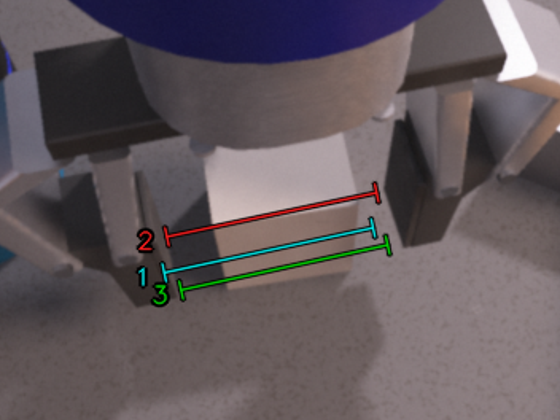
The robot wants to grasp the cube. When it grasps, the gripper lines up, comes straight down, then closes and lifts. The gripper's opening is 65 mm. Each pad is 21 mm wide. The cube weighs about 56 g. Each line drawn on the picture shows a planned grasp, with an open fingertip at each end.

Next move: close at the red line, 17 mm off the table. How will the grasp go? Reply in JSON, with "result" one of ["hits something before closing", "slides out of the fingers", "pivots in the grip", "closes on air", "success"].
{"result": "success"}
